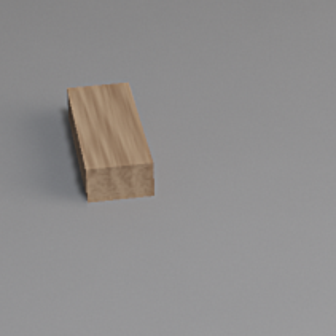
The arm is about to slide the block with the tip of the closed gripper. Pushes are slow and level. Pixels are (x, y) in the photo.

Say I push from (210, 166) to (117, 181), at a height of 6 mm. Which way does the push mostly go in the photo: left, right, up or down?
left

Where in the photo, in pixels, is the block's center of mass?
(109, 139)

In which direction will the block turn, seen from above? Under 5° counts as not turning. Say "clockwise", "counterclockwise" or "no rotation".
clockwise
